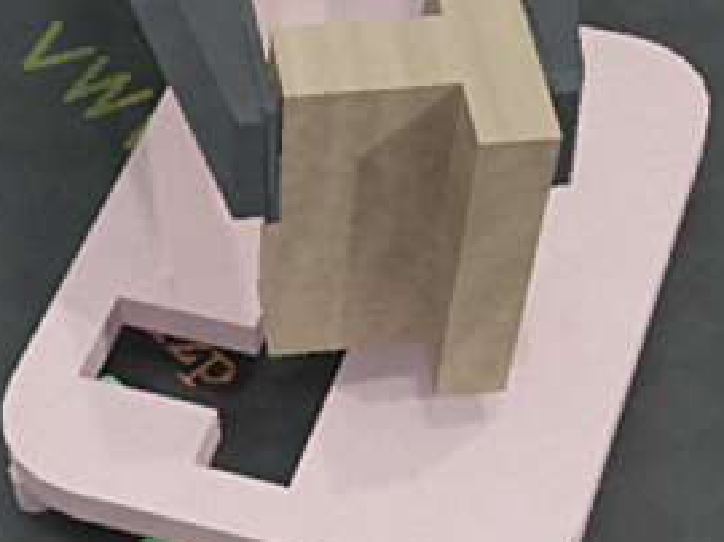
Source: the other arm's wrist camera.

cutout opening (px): [212, 362]
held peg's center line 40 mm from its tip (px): [401, 92]
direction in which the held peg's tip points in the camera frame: [-0.06, 0.55, 0.83]
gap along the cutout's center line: 8.2 mm
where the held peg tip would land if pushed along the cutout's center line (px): [374, 353]

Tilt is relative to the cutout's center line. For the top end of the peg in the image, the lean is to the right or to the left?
right

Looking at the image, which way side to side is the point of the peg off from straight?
Left

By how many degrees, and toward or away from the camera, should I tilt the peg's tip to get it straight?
2.2 degrees, toward the camera.

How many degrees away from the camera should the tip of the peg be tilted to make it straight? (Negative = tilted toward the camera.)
-2.2°

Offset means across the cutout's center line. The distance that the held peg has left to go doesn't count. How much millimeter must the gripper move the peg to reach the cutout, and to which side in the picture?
21.7 mm to the left

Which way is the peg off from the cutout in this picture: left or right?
right

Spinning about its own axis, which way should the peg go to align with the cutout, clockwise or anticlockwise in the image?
It should go clockwise.

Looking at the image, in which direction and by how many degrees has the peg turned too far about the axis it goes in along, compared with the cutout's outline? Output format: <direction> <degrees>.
counterclockwise 27.7
